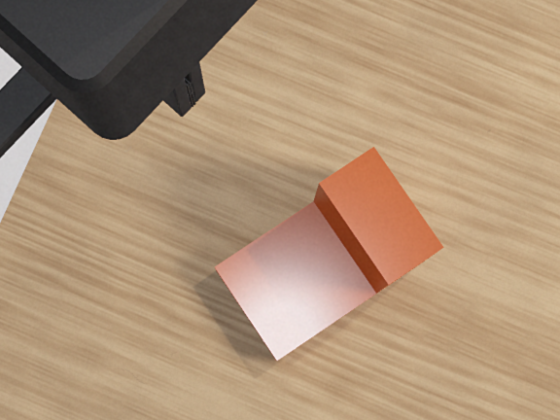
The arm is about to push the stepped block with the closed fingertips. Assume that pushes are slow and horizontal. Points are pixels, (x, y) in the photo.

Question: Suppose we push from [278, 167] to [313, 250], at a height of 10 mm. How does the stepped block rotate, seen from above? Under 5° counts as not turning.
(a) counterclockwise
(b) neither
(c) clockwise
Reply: a

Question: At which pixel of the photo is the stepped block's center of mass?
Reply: [346, 245]

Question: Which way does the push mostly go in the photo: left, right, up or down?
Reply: down
